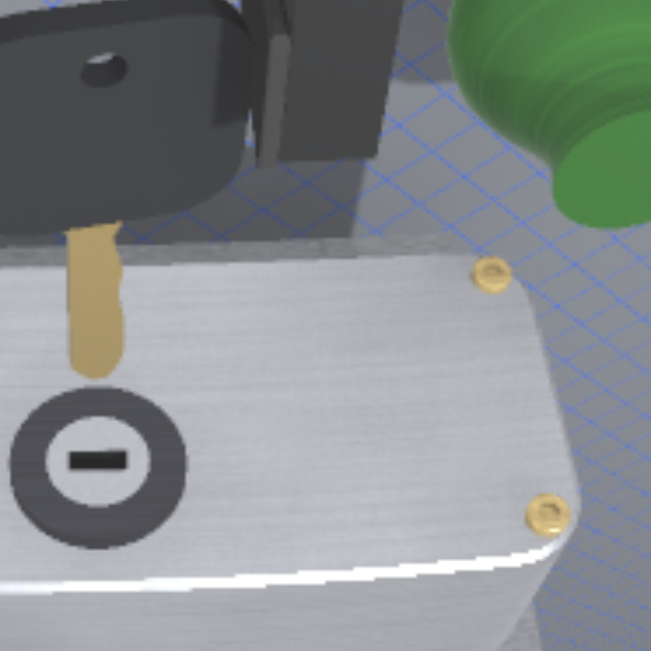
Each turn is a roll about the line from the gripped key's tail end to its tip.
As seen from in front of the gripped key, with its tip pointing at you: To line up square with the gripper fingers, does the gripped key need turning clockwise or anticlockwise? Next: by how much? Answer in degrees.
anticlockwise, 11°

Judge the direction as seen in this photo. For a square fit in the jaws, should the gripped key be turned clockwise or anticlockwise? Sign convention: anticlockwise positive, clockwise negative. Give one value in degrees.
-11

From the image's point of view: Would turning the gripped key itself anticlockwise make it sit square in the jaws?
no
